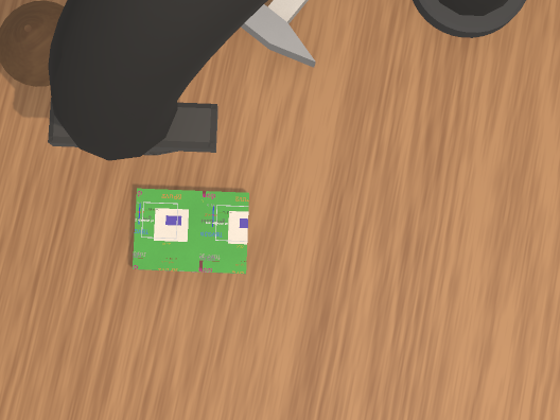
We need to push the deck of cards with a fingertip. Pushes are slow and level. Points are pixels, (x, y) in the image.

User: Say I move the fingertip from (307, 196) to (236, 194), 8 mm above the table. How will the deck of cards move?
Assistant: It slides, and turns counterclockwise by about 10° (seen from above).
